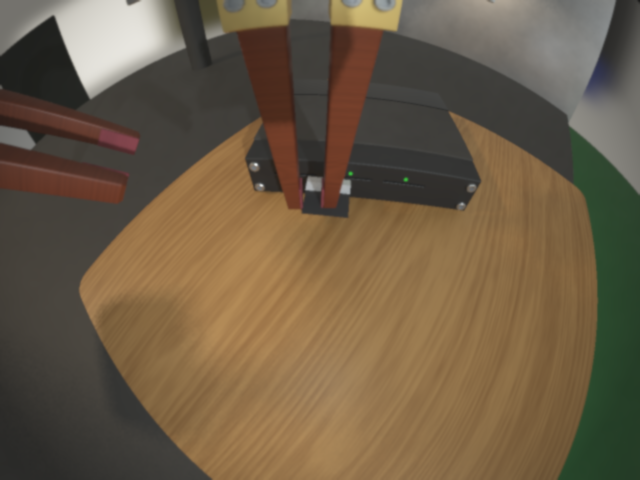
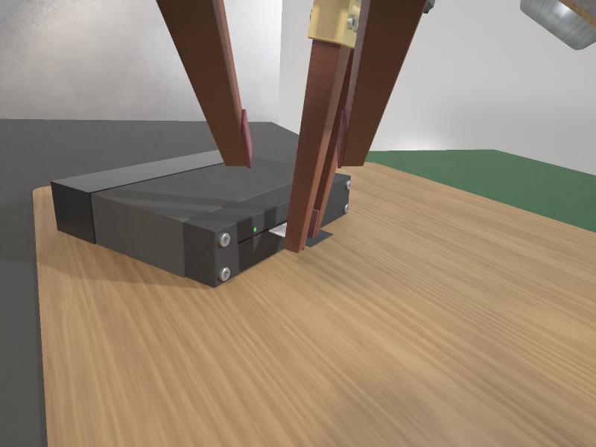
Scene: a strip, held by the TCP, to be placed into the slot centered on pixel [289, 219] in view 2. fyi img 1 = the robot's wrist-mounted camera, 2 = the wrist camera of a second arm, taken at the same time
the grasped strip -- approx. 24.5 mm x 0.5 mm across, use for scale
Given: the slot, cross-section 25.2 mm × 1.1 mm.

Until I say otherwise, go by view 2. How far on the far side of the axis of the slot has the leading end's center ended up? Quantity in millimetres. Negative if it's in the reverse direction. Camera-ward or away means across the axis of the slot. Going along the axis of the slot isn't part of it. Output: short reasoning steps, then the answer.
View 2: leading end at (281, 225), slot at (289, 219)
View 1: leading end at (329, 178), slot at (350, 178)
Let g be the gap along the axis, d the offset away from view 2's camera, and s the offset downward in view 2
s ≈ 3.9 mm
In view 2 it looks -3.2 mm out along the axis: 0.87 g + 0.5 d = -3.2
In view 1 it looks -11.9 mm across the axis (right is positive): 0.91 d - 0.42 s = -11.9
Solving: g = 2.8 mm, d = -11.3 mm
So: -11.3

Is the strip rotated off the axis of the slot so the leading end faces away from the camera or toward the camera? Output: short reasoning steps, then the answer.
Leading end at (281, 225)
20 mm back along its center line: (313, 237)
If it were straight, that would be at (313, 233)
The difference has a component of 0.6 px away from the camera
At about 0.85 px/mm, that's 0.6 / 0.85 = 0.7 mm
Its tail end leans asin(0.7 / 20) = 2° that way, so its leading end points toward the camera
So: toward

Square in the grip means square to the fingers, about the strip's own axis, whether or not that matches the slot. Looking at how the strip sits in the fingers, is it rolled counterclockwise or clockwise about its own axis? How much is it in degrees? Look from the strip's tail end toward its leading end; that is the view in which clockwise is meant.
1 degree counterclockwise

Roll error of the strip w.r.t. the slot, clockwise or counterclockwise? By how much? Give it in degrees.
1 degree clockwise

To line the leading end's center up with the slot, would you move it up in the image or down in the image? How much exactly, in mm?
3.9 mm up

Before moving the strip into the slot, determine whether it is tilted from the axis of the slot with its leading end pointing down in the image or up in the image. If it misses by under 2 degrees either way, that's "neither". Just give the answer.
up

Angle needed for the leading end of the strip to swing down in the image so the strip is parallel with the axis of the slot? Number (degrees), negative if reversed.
5
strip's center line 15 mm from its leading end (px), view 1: (326, 199)
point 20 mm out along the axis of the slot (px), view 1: (348, 203)
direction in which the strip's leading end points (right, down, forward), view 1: [0.13, -0.89, 0.45]
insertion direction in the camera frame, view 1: [0.13, -0.84, 0.53]
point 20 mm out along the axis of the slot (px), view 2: (319, 227)
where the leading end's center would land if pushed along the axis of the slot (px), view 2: (277, 224)
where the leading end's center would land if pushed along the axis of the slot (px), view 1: (329, 175)
